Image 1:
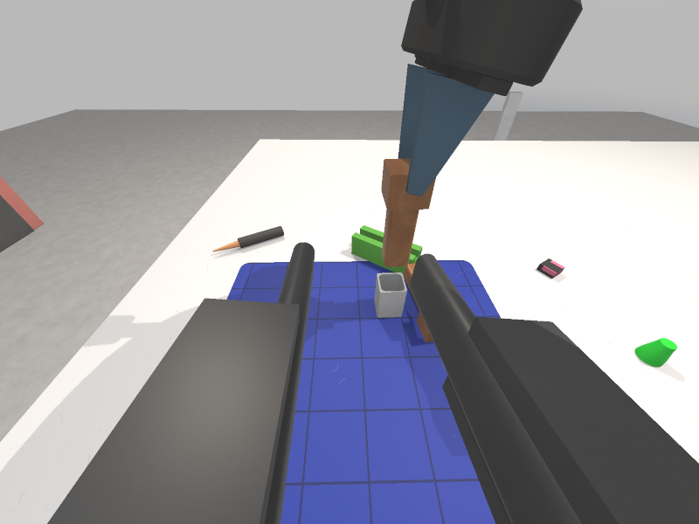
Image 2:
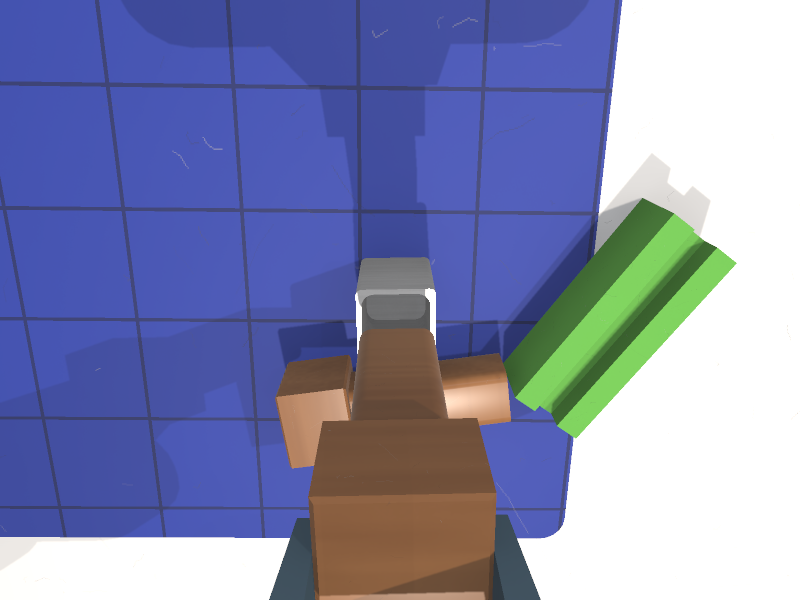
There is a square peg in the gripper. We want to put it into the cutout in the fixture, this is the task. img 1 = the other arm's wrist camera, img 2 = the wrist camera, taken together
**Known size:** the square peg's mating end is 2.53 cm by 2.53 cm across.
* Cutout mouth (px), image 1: (391,282)
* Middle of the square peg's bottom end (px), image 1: (394,258)
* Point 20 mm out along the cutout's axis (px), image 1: (393,269)
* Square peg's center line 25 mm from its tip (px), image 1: (397,239)
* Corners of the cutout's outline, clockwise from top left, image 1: (378,274), (400,273), (405,290), (381,291)
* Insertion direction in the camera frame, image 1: [0.00, 0.75, 0.67]
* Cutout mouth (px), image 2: (396,326)
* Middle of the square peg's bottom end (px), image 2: (397,363)
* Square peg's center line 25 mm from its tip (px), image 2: (398,397)
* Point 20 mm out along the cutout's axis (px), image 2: (396,346)
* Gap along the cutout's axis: 36 mm
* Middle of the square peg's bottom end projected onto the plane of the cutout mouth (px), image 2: (396,325)
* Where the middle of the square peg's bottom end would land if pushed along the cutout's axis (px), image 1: (391,282)

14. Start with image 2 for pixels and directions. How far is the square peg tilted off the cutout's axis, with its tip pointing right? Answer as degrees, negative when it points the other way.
0

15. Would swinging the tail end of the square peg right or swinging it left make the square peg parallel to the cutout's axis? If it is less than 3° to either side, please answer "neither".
neither

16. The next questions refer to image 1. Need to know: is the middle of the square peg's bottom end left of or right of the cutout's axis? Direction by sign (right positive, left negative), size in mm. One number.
-1
